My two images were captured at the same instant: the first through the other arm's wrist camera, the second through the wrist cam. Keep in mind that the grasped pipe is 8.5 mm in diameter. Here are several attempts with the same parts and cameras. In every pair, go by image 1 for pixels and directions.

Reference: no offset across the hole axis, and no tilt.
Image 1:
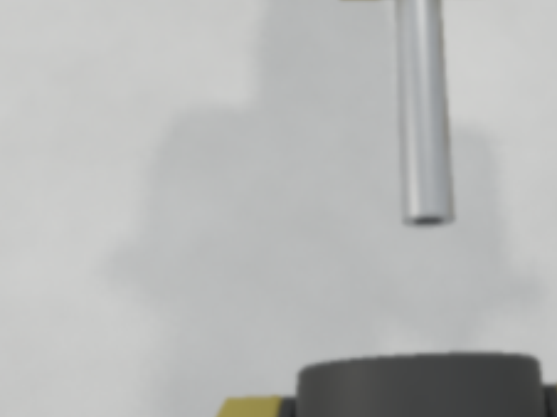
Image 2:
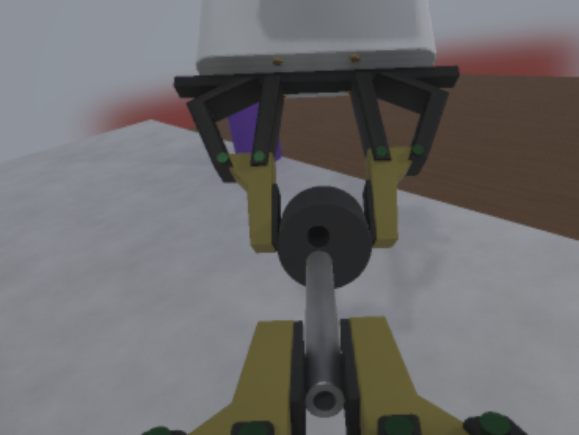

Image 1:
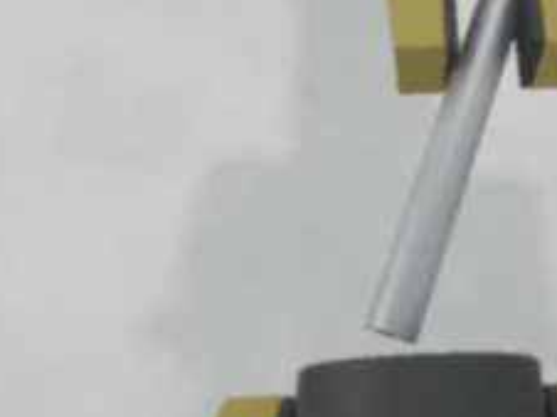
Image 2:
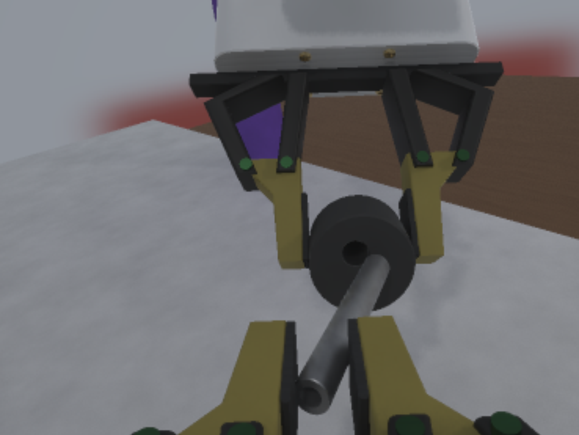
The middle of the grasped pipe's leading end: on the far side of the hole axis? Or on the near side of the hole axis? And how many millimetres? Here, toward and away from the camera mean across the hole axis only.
Far side, 2.8 mm
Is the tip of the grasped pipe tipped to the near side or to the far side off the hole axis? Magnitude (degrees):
Far side, 1.1°

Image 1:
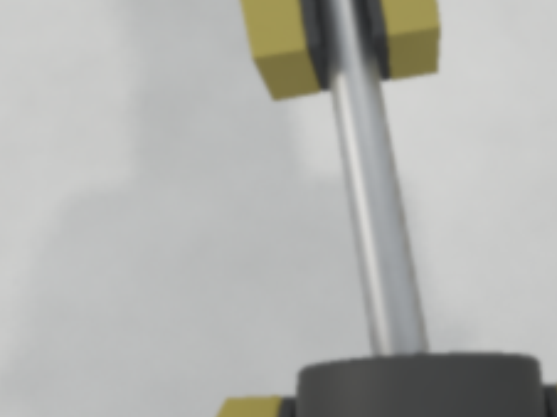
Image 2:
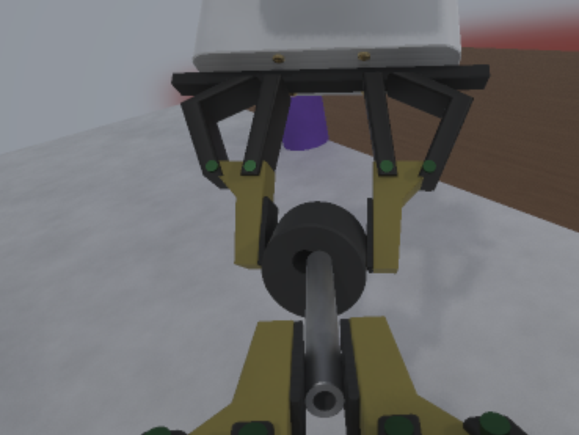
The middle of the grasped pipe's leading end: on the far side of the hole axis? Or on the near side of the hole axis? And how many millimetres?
Near side, 0.5 mm
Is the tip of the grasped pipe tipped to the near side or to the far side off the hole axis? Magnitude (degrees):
Far side, 2.8°
